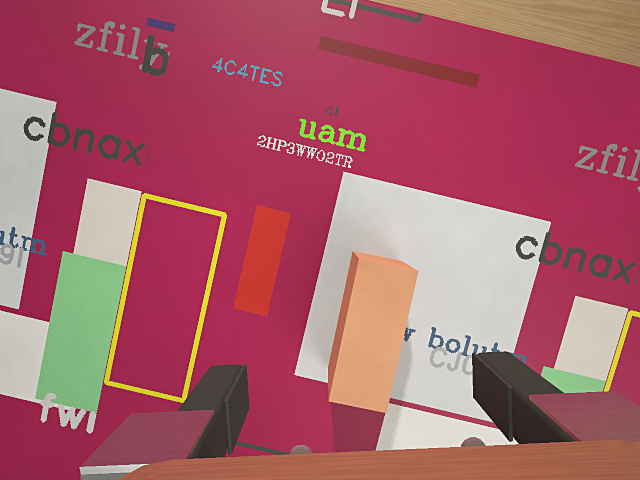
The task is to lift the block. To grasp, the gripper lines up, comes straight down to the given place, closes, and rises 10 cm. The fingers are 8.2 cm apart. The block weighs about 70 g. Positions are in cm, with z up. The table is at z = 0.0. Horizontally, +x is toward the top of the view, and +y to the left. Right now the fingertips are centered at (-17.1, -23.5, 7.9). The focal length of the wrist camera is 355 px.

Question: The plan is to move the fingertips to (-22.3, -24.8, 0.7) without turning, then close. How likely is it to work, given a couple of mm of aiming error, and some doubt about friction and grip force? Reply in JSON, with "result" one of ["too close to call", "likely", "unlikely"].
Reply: {"result": "unlikely"}
